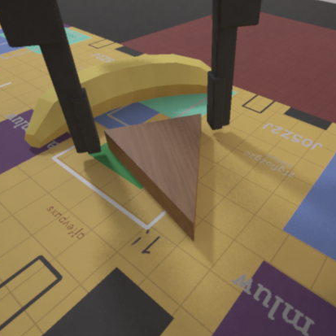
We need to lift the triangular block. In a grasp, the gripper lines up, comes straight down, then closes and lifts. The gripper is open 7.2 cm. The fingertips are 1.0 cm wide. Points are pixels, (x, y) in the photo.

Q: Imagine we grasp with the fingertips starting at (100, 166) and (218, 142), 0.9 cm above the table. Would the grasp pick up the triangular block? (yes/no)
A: yes
